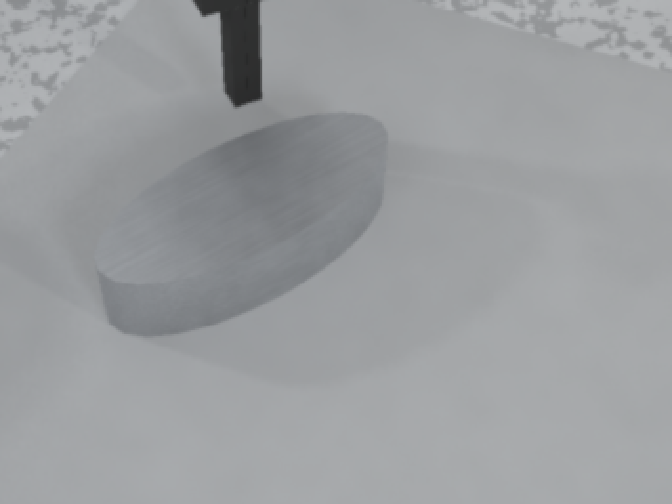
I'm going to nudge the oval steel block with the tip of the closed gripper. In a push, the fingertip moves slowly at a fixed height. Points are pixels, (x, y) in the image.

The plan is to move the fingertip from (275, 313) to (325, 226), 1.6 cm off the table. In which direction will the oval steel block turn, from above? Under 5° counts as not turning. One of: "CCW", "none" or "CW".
CCW
